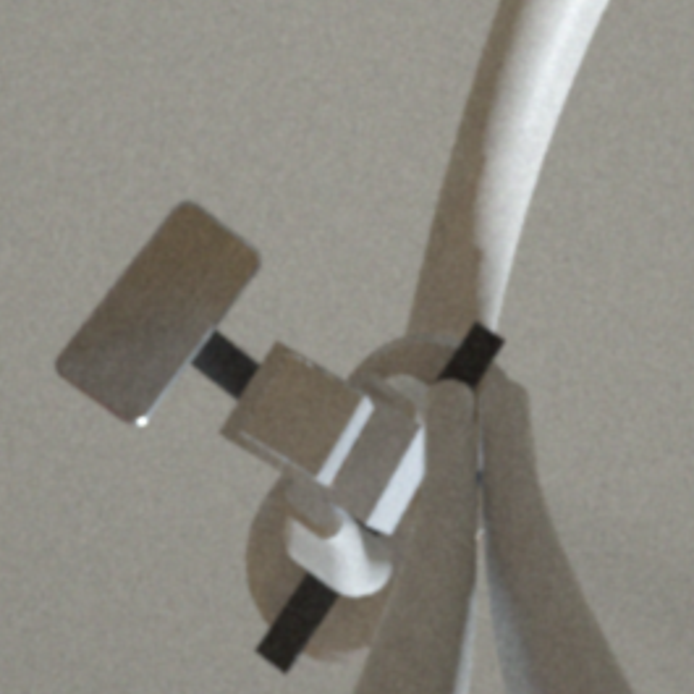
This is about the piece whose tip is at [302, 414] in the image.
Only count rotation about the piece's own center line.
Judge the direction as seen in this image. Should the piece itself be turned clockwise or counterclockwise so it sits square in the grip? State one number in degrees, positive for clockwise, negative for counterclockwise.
4
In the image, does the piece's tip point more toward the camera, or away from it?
toward
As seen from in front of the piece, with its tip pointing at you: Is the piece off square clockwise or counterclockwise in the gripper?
counterclockwise
